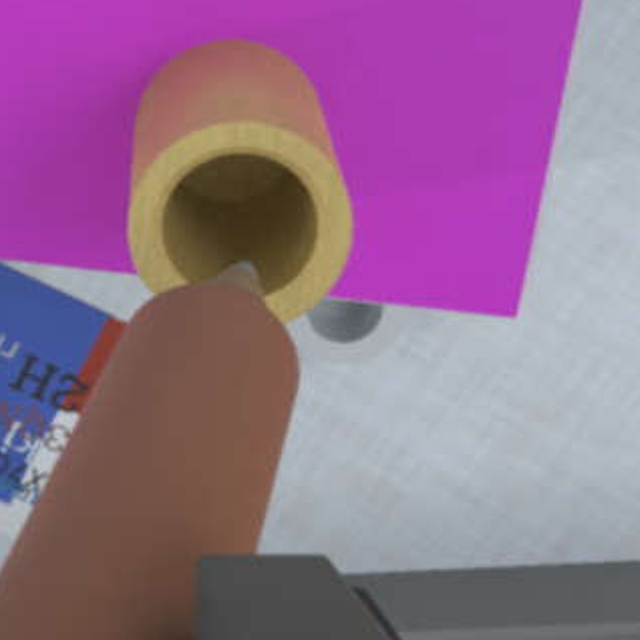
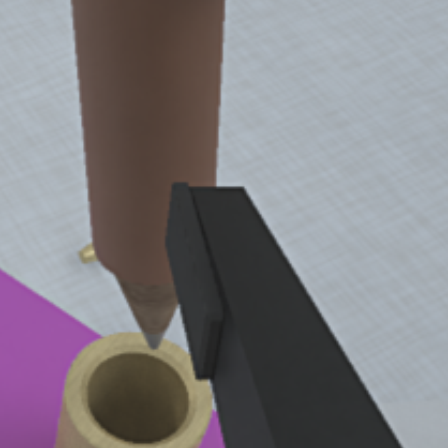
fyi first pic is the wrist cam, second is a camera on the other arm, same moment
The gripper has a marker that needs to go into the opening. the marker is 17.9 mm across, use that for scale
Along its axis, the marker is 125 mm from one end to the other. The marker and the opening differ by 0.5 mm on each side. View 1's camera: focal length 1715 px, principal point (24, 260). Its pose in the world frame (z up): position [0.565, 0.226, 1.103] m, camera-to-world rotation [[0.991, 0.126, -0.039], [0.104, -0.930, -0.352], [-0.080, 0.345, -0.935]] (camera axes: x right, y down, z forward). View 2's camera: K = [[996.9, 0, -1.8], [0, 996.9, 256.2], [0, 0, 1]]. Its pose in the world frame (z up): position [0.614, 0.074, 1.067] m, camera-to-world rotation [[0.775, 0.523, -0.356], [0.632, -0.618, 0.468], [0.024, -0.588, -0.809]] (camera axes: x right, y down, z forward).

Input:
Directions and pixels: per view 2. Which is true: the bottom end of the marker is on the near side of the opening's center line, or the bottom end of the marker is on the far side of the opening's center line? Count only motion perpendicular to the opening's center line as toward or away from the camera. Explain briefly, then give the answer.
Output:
View 2: leading end at (154, 345), opening at (138, 393)
View 1: leading end at (245, 268), opening at (240, 231)
Let g be the gap along the axis, d the offset away from view 2's camera, and s the offset to the right in view 2
s ≈ 0.2 mm
In view 2 it looks 8.5 mm out along the axis: 0.49 g + 0.87 d = 8.5
In view 1 it looks 4.2 mm out along the axis: 0.33 g - 0.94 d - 0.1 s = 4.2
Solving: g = 15.6 mm, d = 1.0 mm
Answer: Far side

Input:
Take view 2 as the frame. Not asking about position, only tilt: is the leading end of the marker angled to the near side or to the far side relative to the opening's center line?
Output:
Near side

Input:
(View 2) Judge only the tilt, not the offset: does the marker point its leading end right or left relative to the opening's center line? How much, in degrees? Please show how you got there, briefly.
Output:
Leading end at (154, 345)
50 mm back along its center line: (149, 125)
If it were straight, that would be at (212, 145)
The difference has a component of 66.1 px left
At about 7.74 px/mm, that's 66.1 / 7.74 = 8.5 mm
Its rear end leans asin(8.5 / 50) = 10° that way, so its leading end points right
Answer: 10 degrees right
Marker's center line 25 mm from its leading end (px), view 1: (211, 358)
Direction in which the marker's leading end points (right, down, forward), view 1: [0.25, -0.35, 0.90]
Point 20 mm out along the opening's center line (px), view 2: (155, 336)
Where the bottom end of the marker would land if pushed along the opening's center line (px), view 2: (141, 389)
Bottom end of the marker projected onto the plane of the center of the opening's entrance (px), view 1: (240, 223)
